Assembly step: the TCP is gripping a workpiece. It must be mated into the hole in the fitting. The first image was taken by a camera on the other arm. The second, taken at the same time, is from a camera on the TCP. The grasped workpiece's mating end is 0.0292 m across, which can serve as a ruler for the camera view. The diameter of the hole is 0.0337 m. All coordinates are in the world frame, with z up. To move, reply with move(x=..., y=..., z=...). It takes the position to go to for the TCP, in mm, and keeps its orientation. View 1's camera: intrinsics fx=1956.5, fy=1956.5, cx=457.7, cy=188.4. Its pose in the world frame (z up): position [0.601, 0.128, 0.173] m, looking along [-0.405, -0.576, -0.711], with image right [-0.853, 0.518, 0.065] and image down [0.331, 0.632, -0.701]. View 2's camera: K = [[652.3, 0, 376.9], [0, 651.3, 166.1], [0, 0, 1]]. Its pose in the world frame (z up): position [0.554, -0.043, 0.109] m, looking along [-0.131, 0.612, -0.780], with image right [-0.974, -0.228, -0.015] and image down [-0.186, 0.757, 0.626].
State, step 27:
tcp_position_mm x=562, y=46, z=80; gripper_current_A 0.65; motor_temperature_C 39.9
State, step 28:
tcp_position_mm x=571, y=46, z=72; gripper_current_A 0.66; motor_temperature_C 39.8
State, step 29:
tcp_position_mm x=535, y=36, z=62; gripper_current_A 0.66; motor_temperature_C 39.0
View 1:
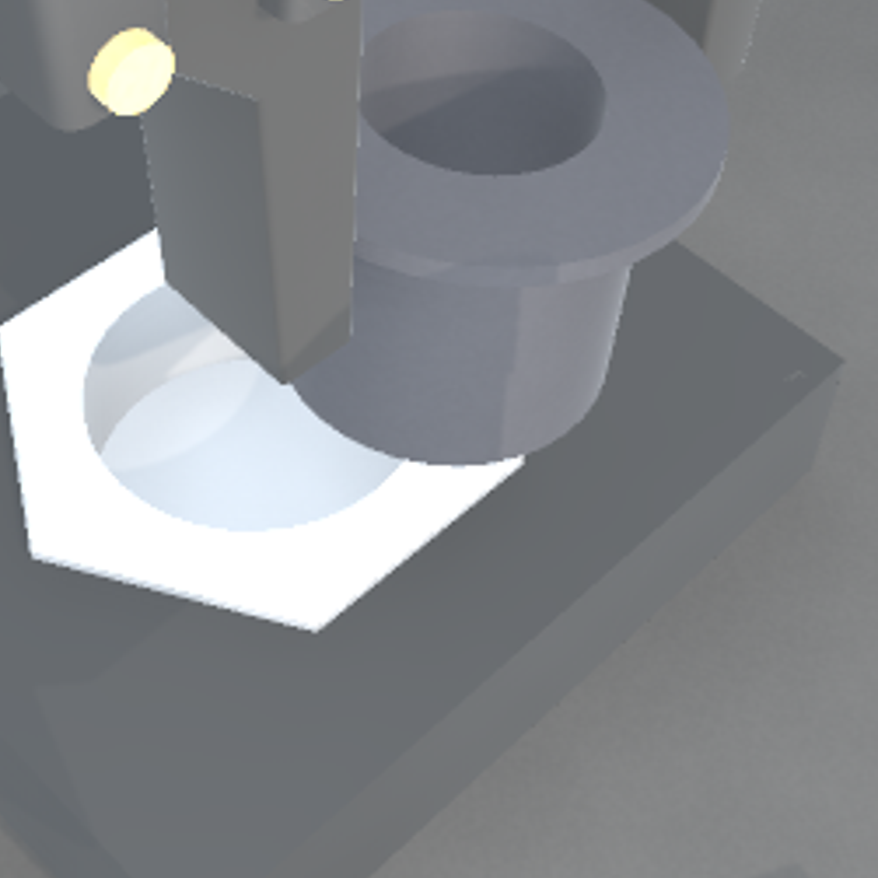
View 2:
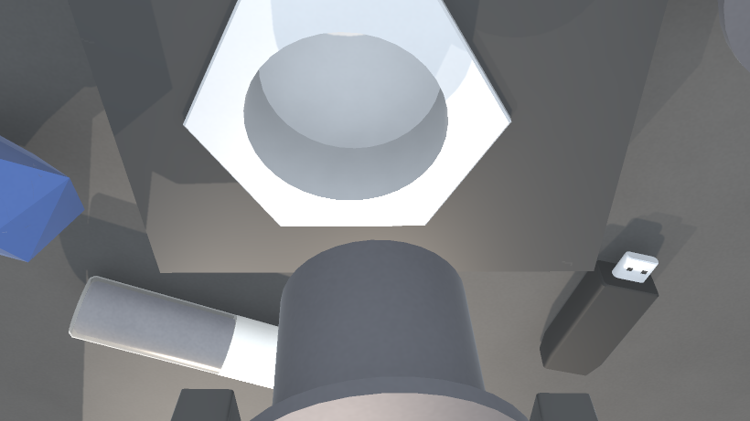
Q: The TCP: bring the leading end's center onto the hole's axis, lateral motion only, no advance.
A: move(x=544, y=18, z=62)

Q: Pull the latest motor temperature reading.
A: 39.0 C

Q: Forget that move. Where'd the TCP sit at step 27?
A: x=562, y=46, z=80
